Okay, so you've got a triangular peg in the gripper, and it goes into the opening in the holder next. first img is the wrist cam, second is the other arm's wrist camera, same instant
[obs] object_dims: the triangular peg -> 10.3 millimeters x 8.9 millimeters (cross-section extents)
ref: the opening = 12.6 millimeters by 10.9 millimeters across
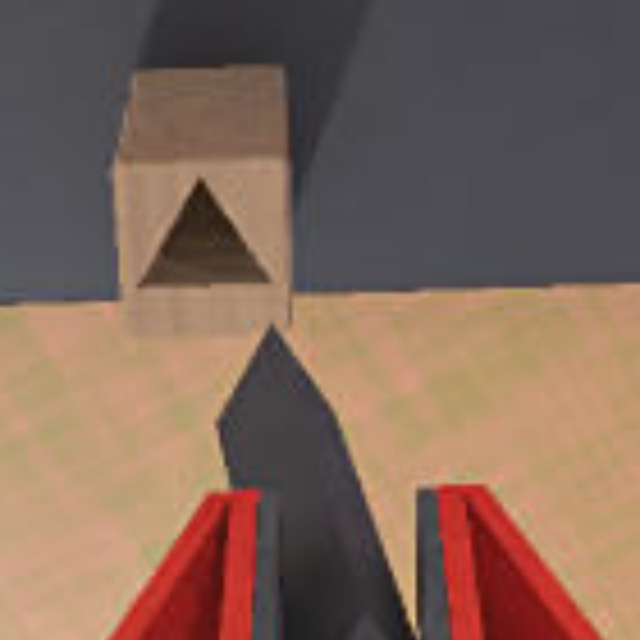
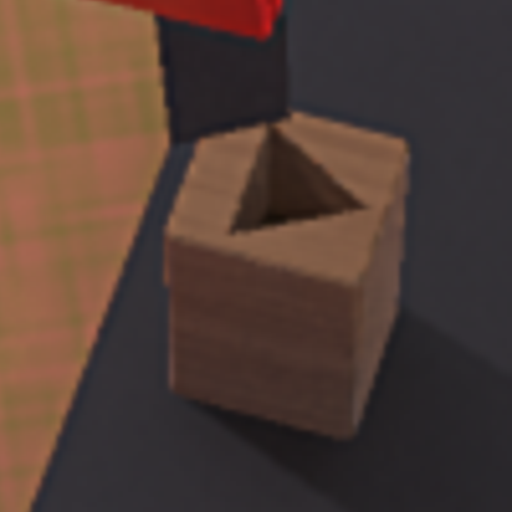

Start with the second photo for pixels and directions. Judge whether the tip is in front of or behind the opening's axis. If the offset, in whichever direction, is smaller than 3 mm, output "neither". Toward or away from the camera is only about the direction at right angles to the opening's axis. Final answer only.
In front
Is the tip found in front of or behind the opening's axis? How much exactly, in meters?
0.0050 m in front
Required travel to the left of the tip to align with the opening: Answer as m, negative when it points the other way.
-0.0057
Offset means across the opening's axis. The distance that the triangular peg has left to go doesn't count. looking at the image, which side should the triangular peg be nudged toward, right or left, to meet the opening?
right
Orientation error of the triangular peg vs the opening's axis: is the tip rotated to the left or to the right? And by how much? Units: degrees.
2° right
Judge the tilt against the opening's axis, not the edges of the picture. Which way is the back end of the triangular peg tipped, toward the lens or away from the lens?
Toward the lens
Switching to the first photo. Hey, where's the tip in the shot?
(273, 385)
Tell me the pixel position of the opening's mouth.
(203, 249)
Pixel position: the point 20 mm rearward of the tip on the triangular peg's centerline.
(309, 502)
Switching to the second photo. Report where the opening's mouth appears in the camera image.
(288, 187)
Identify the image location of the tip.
(222, 101)
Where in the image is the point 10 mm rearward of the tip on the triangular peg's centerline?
(217, 45)
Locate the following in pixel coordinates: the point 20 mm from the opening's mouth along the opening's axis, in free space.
(292, 56)
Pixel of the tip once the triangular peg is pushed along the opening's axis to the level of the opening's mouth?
(222, 234)
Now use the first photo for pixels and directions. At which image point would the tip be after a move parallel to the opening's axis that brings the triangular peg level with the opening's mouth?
(274, 287)
